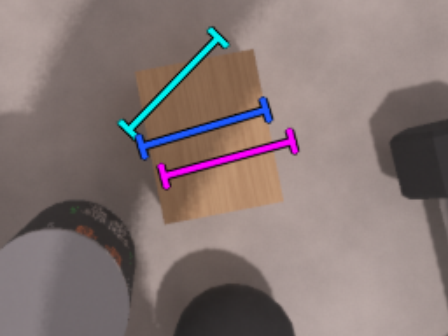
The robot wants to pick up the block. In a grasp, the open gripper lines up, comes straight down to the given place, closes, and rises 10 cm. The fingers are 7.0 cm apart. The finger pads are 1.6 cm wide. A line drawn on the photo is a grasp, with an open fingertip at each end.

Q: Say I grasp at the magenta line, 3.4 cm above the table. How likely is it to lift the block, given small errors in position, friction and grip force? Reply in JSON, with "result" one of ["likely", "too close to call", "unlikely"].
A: {"result": "unlikely"}
